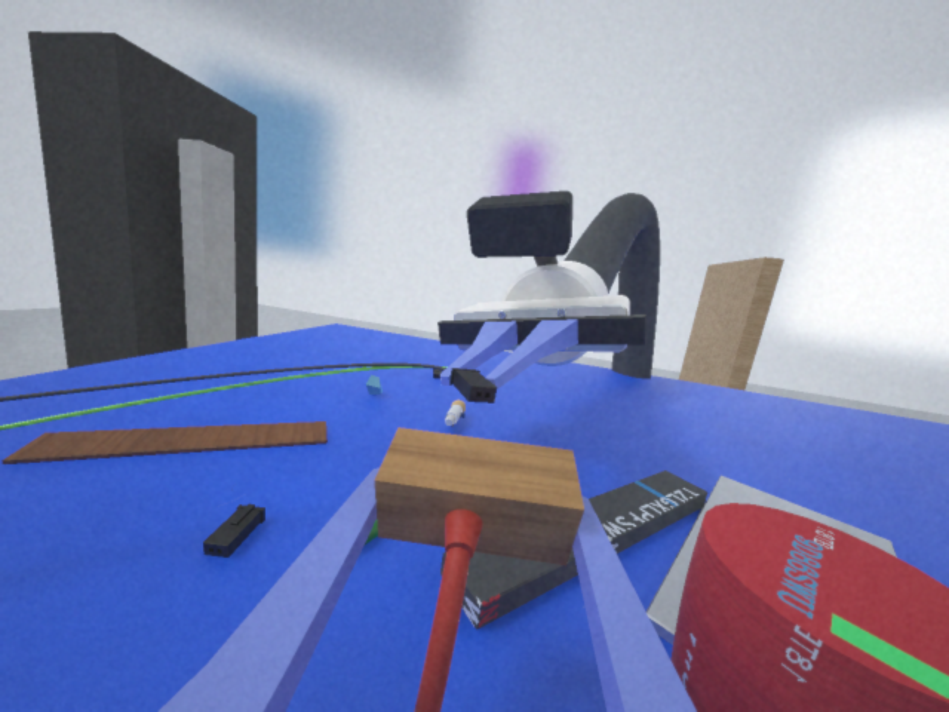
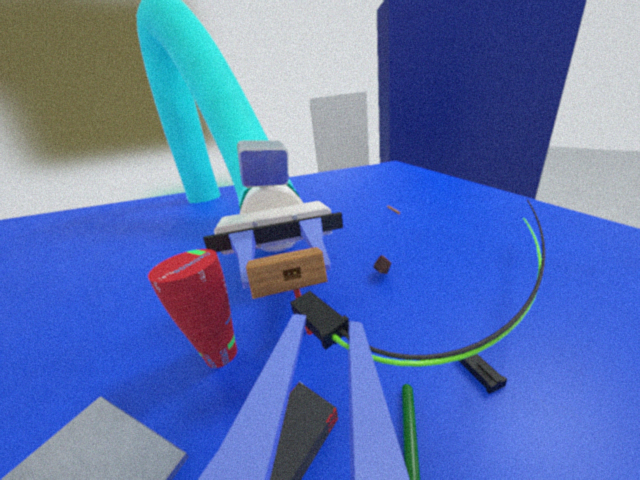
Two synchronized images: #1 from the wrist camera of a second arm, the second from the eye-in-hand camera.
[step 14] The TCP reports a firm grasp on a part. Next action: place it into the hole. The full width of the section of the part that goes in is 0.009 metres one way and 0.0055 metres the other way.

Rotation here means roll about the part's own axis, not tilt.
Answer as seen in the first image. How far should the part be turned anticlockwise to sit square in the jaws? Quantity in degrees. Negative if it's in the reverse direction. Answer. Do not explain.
16

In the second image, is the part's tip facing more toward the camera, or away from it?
Away

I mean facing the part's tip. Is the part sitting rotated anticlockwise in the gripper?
No

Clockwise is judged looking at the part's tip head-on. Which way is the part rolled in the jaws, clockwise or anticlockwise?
Clockwise

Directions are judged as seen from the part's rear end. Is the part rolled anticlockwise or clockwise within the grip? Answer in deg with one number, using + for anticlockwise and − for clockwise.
16

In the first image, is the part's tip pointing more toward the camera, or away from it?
Toward
